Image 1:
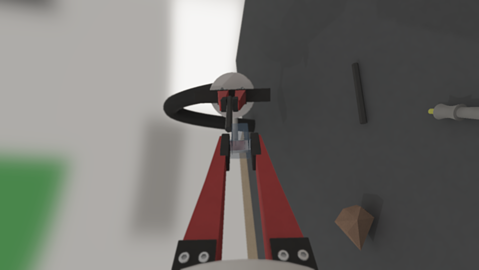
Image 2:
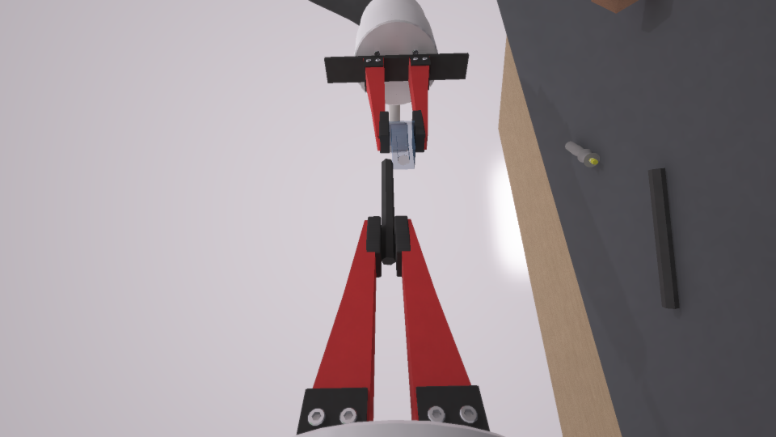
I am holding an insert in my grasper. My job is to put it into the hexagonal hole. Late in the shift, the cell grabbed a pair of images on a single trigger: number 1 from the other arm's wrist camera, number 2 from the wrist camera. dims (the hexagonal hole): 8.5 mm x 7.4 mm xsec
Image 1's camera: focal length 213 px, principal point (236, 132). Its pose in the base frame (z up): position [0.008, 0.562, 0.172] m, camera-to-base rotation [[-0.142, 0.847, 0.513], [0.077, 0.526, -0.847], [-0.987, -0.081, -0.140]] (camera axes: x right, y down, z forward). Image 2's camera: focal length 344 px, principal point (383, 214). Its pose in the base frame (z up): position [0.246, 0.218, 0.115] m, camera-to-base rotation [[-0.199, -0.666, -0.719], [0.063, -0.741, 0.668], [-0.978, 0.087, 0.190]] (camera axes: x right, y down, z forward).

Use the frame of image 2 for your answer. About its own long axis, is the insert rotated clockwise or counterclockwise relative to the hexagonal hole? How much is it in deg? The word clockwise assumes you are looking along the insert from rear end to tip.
Counterclockwise, 17°
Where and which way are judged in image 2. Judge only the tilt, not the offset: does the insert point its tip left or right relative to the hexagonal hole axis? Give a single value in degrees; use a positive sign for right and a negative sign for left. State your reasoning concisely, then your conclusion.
Tip at (387, 162)
50 mm back along its center line: (388, 222)
If it were straight, that would be at (389, 221)
The difference has a component of 1.1 px left
At about 1.86 px/mm, that's 1.1 / 1.86 = 0.6 mm
Its rear end leans asin(0.6 / 50) = 1° that way, so its tip points right
Answer: 1
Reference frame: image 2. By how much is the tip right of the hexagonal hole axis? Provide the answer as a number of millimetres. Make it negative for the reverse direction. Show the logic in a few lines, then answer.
Tip at (387, 162), hexagonal hole at (403, 160)
Gap along the axis ≈ 1.8 mm
Pushed straight in, it lands at (387, 161)
Its miss has a component of 16.5 px left
Scale that way ≈ 1.57 px/mm
Offset = 16.5 / 1.57 = 10.5 mm
Answer: -10.5
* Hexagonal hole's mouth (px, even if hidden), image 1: (239, 130)
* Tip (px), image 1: (228, 129)
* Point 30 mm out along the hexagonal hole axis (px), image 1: (239, 116)
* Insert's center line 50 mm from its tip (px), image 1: (229, 106)
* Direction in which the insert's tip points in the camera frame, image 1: [0.01, 0.54, -0.84]
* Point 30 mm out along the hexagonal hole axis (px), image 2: (406, 192)
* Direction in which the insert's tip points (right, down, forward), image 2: [0.00, -0.75, 0.67]
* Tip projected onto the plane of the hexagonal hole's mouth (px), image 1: (228, 130)
